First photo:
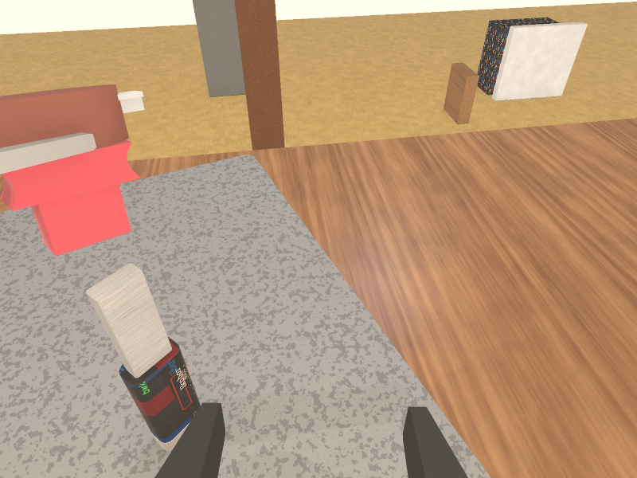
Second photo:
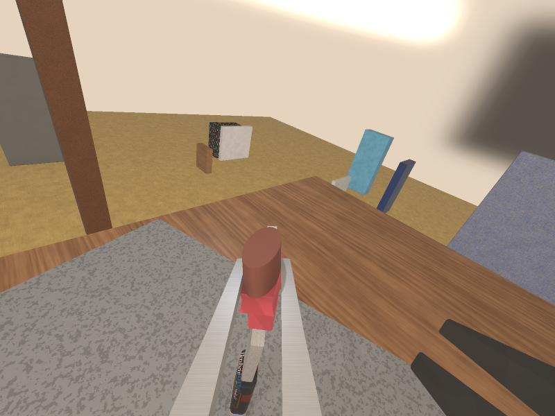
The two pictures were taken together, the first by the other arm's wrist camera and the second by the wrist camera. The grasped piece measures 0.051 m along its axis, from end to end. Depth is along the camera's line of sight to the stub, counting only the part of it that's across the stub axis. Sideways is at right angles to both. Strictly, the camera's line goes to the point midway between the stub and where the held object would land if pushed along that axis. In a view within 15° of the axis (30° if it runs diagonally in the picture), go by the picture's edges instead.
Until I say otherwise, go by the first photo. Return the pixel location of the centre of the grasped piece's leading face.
(89, 238)
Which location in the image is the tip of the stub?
(114, 281)
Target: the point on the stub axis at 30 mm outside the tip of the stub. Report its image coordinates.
(89, 224)
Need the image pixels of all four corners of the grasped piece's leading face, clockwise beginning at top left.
(44, 244), (117, 221), (132, 231), (55, 256)
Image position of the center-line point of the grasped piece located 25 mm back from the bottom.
(68, 172)
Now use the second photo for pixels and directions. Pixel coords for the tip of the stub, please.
(258, 330)
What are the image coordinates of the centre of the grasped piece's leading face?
(264, 312)
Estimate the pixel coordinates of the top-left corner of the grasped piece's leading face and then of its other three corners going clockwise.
(258, 297), (278, 299), (272, 331), (247, 328)
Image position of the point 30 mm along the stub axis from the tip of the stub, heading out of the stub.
(266, 305)
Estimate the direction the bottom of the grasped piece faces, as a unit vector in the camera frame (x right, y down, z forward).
[-0.01, 0.93, 0.38]
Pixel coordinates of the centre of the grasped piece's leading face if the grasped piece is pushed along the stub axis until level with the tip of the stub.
(258, 333)
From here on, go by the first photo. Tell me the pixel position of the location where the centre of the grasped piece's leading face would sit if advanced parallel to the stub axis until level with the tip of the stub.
(110, 284)
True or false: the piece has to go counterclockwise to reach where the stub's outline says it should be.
True.
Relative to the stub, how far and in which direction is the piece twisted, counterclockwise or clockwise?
It's twisted 9° clockwise.
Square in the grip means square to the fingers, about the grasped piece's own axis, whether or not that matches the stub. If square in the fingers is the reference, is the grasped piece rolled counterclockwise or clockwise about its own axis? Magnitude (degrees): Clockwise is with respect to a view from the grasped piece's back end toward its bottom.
9 degrees clockwise
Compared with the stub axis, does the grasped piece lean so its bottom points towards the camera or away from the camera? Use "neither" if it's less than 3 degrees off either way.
towards
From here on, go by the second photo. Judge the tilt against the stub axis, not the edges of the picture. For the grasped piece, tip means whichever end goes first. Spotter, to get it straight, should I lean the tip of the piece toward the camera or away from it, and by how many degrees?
Away from the camera, 8°
